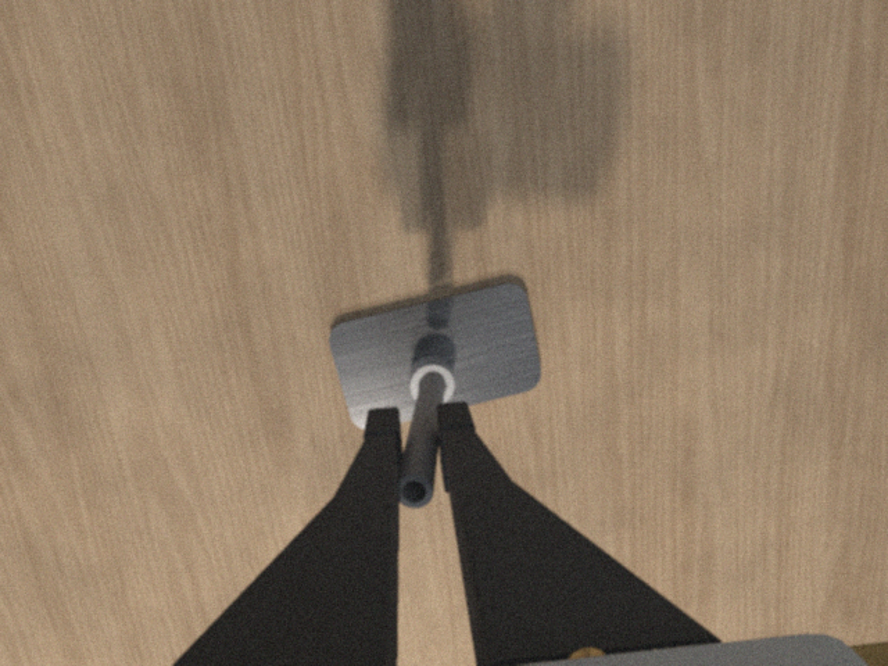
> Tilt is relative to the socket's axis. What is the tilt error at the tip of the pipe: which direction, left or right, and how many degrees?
Right, 7°
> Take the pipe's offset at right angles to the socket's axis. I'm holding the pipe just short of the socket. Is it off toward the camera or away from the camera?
It's off toward the camera.
